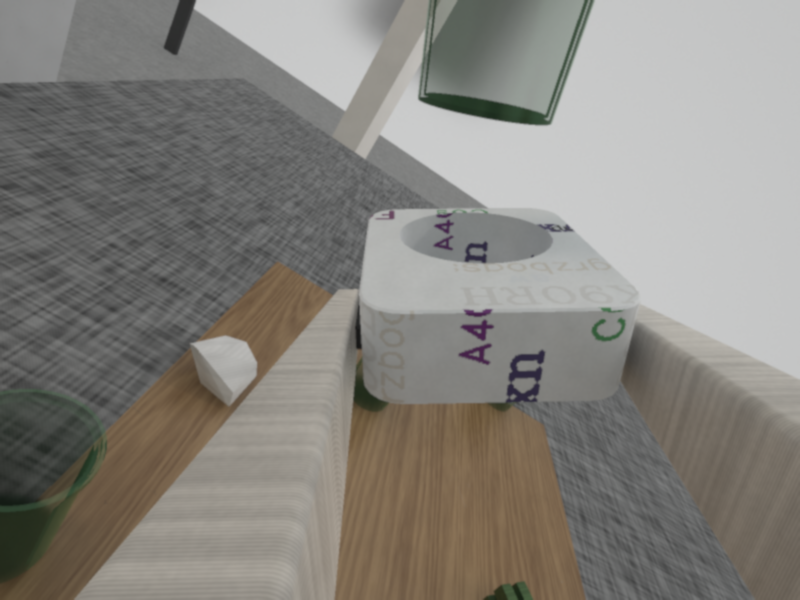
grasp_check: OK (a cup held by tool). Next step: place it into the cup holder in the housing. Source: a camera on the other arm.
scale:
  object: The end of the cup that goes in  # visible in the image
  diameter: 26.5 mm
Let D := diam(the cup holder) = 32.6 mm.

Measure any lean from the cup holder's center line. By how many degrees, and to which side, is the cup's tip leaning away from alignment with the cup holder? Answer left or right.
9 degrees, left
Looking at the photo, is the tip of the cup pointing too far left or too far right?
It's pointing too far left.
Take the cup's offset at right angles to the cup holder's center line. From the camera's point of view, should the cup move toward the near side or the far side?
Toward the near side.
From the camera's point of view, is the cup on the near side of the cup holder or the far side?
The far side.
